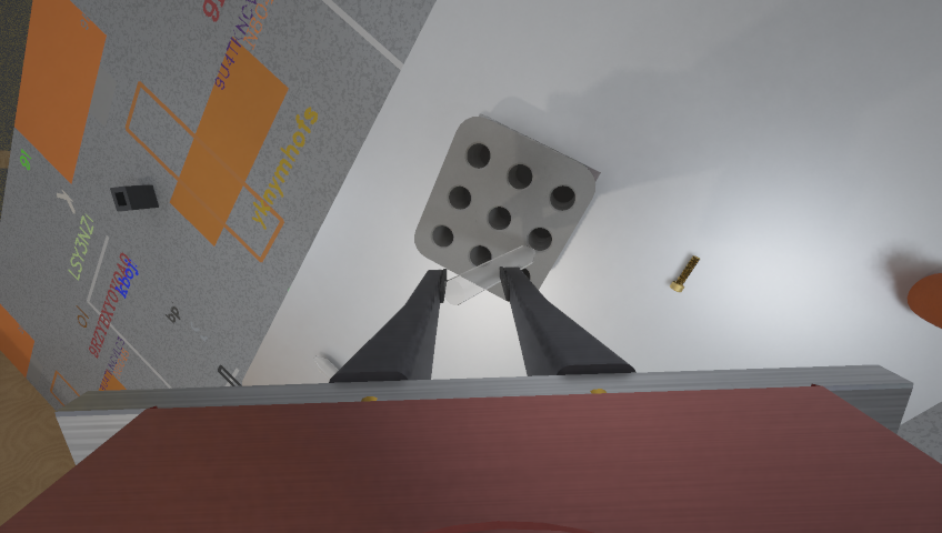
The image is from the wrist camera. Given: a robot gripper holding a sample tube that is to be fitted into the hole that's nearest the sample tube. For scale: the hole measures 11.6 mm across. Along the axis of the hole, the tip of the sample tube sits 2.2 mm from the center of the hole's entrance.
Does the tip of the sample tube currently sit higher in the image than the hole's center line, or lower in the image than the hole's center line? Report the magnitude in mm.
6 mm lower

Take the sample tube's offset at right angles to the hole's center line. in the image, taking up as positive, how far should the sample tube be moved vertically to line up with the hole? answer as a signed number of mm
+6 mm

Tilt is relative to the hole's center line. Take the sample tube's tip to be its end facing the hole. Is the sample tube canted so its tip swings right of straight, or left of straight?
Right

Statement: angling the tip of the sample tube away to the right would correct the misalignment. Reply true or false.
false

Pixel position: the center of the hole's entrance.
(539, 239)

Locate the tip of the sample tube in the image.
(533, 251)

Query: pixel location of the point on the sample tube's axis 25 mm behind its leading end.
(507, 264)

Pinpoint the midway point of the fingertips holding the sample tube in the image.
(473, 272)

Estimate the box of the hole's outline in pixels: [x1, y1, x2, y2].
[527, 228, 551, 251]

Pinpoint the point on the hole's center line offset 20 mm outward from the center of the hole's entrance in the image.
(536, 250)

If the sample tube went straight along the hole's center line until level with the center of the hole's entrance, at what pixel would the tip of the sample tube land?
(533, 250)
